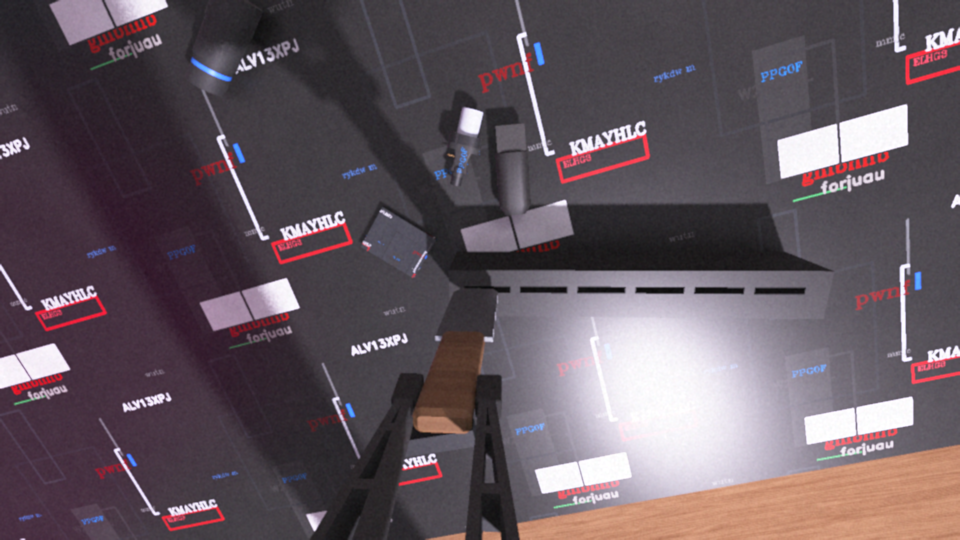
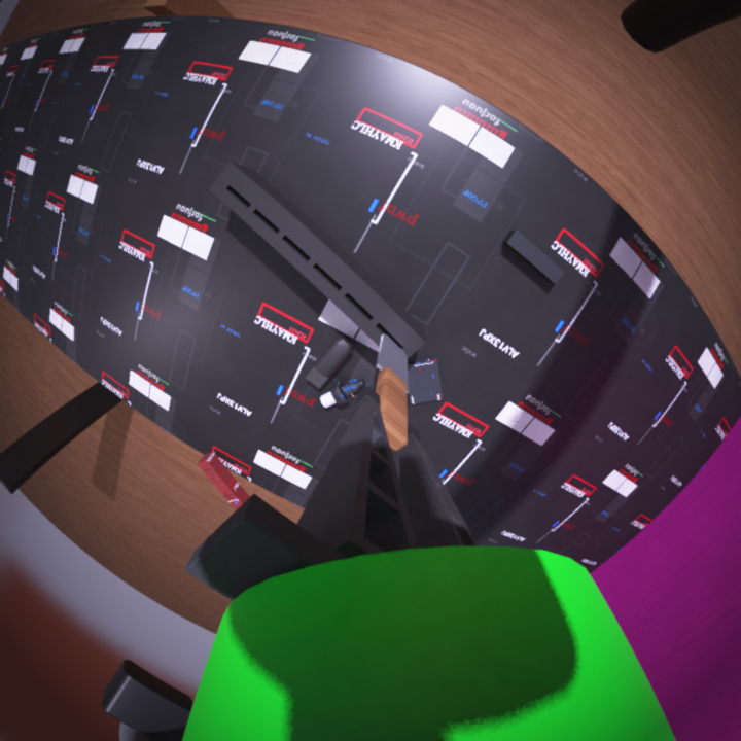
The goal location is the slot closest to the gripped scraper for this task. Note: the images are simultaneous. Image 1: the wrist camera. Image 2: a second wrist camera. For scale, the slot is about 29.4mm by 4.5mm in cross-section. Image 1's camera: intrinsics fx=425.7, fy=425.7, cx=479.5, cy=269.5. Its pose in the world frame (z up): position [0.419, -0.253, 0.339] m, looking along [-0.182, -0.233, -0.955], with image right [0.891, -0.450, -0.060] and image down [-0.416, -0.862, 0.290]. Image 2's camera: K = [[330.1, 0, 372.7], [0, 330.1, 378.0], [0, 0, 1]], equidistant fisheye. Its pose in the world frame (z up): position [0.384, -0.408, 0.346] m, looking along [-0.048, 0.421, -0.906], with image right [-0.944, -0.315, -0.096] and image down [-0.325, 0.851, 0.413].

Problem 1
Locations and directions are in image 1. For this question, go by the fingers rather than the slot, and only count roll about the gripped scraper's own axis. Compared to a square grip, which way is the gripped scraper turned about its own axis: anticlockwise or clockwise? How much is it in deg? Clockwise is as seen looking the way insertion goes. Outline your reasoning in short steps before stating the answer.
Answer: Across its tip, its midline runs from (461, 289) to (492, 289)
Square in the fingers, that would run from (461, 289) to (492, 289)
So it's rolled about 0°
=> 0°

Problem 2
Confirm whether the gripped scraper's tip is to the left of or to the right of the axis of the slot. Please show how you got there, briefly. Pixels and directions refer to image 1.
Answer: Tip at (476, 289), slot at (487, 289)
Gap along the axis ≈ 1.5 mm
Pushed straight in, it lands at (477, 288)
Its miss has a component of 10.1 px to the left
Scale that way ≈ 1.59 px/mm
Offset = 10.1 / 1.59 = 6.4 mm
=> Left

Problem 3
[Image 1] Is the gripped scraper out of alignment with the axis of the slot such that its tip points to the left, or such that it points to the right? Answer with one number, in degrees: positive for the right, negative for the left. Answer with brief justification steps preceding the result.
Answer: Tip at (476, 289)
50 mm back along its center line: (468, 322)
If it were straight, that would be at (470, 322)
The difference has a component of 2.1 px to the left
At about 1.95 px/mm, that's 2.1 / 1.95 = 1.1 mm
Its rear end leans asin(1.1 / 50) = 1° that way, so its tip points to the right
=> 1
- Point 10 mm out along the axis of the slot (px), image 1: (486, 295)
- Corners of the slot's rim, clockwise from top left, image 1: (463, 286), (510, 286), (510, 293), (464, 292)
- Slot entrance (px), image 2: (389, 337)
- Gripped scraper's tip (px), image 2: (394, 343)
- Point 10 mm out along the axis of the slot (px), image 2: (389, 340)
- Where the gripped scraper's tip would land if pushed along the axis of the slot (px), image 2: (394, 342)
